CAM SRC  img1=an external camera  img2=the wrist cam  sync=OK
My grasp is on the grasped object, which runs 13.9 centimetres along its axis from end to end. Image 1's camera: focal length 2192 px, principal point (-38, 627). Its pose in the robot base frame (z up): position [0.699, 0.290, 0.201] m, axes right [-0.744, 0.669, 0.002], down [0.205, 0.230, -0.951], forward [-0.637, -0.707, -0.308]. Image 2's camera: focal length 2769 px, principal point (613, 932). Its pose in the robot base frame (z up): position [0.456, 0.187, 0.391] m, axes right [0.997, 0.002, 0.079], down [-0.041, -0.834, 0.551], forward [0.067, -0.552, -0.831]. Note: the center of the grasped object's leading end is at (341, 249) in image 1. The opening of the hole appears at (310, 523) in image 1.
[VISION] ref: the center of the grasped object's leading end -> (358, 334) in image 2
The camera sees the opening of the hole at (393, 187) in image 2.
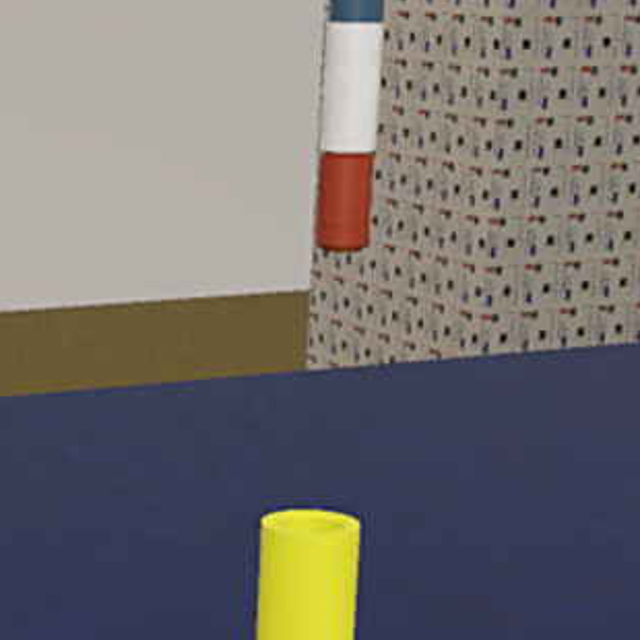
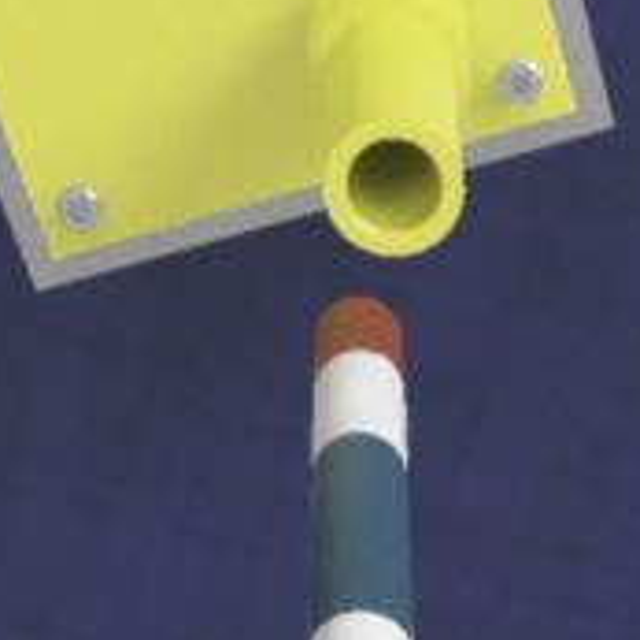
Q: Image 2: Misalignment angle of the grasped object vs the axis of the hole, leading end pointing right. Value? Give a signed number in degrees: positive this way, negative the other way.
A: 0
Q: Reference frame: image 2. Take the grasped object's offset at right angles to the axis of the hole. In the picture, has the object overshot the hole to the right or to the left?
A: It has overshot to the left.
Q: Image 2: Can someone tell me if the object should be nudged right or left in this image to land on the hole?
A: It should be nudged right.
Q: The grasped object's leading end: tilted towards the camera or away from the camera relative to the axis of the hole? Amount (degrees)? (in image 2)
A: away, 1 deg
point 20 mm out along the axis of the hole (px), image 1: (317, 387)
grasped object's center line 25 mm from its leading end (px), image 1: (352, 67)
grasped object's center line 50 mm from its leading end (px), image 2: (360, 582)
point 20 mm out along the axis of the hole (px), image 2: (396, 257)
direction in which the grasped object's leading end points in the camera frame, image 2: [-0.08, -0.54, 0.84]
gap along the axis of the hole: 39 mm
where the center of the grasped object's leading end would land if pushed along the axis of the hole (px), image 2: (357, 188)
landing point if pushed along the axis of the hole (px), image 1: (326, 518)
